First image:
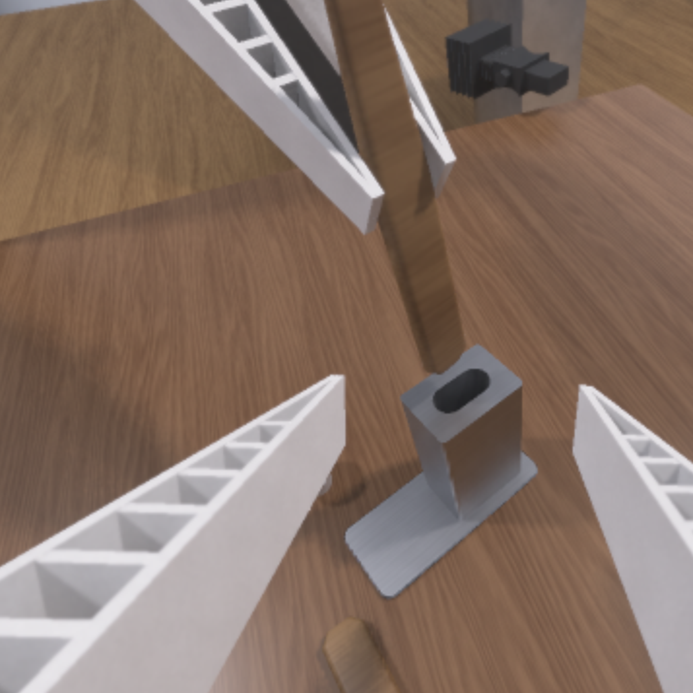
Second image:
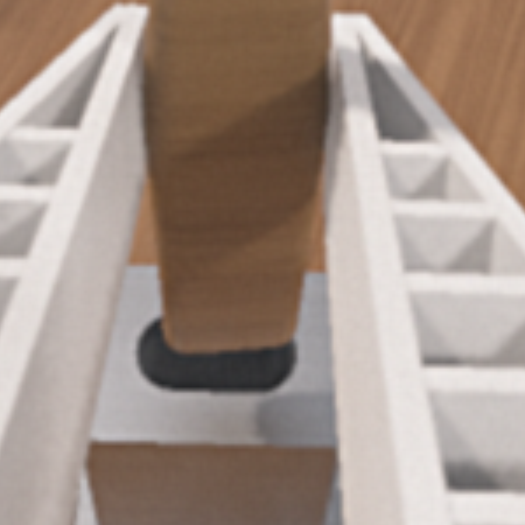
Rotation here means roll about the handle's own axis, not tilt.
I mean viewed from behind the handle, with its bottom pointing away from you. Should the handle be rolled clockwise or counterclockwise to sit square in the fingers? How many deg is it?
6.6° clockwise
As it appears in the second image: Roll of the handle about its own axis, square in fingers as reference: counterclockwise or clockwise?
counterclockwise
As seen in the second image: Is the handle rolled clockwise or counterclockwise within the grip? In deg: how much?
6.6° counterclockwise
